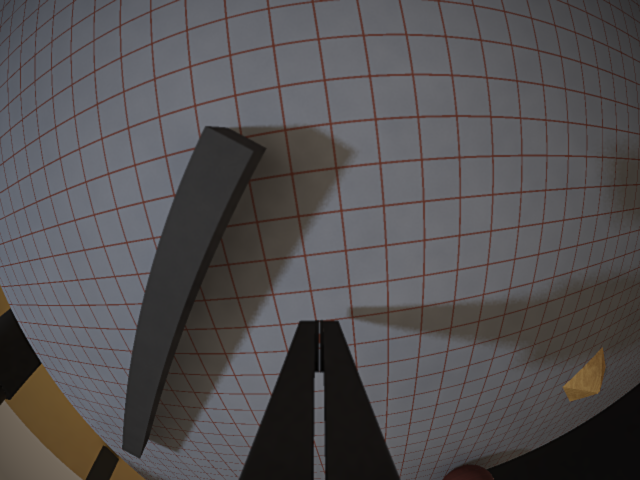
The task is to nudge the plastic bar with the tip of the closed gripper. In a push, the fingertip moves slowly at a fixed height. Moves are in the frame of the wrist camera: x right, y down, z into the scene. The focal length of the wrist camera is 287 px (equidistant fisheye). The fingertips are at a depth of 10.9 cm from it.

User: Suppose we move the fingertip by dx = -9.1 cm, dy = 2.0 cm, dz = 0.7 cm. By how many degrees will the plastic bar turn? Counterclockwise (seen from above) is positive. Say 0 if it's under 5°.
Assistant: 12

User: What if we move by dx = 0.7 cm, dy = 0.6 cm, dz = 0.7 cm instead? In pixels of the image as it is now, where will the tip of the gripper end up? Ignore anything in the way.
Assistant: [336, 334]

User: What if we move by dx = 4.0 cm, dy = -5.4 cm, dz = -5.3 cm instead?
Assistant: [493, 151]

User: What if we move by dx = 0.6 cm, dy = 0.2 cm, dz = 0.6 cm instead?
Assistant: [334, 324]
